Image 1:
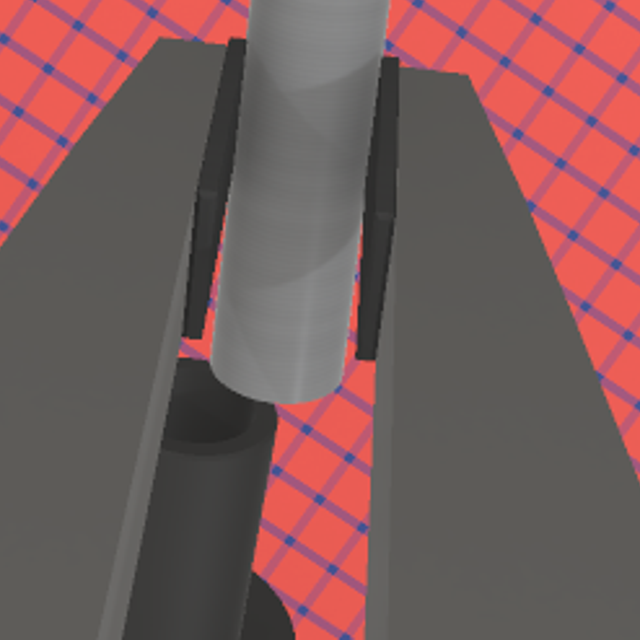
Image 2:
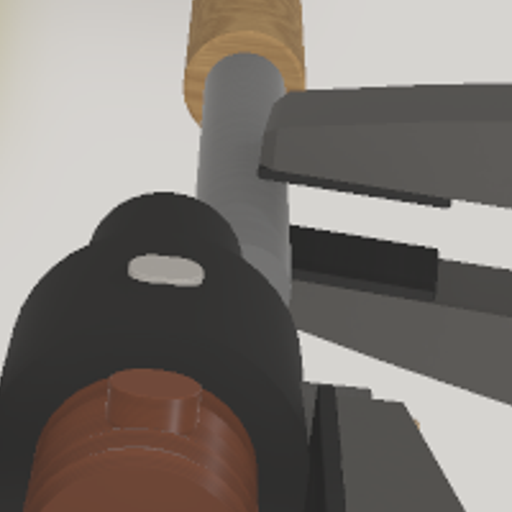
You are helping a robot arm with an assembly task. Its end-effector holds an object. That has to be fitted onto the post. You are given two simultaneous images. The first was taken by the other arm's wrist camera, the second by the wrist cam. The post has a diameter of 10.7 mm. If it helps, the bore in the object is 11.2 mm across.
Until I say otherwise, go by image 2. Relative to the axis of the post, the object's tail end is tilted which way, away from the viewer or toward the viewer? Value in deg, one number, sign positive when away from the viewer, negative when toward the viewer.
-3
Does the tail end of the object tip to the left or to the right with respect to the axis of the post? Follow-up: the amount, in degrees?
right, 1°
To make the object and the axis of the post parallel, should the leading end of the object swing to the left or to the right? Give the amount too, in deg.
right, 1°
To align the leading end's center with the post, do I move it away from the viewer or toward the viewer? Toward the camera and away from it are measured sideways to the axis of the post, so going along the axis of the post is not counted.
away
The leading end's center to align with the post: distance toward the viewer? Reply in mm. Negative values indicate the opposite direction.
-7.2
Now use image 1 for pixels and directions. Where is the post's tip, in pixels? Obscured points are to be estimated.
(276, 365)
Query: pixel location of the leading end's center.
(190, 404)
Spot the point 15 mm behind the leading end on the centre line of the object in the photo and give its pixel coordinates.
(164, 560)
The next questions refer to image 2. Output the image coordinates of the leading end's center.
(164, 263)
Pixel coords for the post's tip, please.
(239, 290)
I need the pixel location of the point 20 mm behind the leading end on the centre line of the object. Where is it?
(155, 358)
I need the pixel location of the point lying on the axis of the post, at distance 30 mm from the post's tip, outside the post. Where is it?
(235, 450)
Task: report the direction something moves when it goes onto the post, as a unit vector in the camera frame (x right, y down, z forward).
[0.05, -0.37, 0.93]
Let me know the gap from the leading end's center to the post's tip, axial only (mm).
9.2 mm
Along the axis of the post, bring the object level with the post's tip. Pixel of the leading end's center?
(169, 222)
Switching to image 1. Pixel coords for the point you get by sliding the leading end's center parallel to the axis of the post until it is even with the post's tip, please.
(201, 304)
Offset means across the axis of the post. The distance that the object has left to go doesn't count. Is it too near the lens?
No
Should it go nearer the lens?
Yes
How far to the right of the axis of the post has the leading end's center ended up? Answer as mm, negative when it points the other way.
-6.7
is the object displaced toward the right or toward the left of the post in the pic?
toward the left
